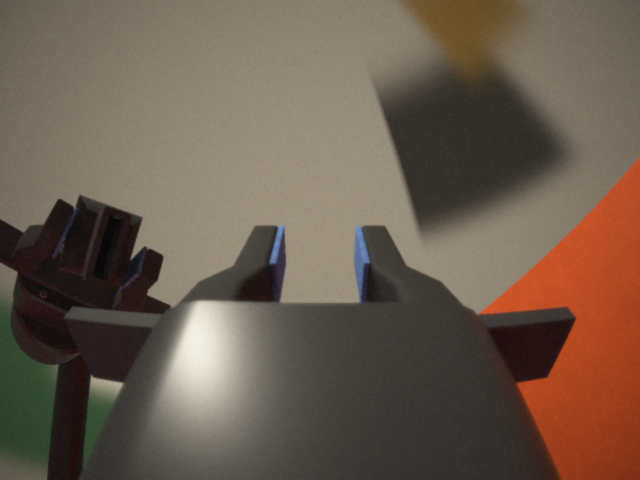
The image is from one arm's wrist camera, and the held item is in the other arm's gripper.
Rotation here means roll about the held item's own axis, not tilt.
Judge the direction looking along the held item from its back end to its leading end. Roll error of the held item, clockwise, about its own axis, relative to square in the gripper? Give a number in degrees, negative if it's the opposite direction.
10
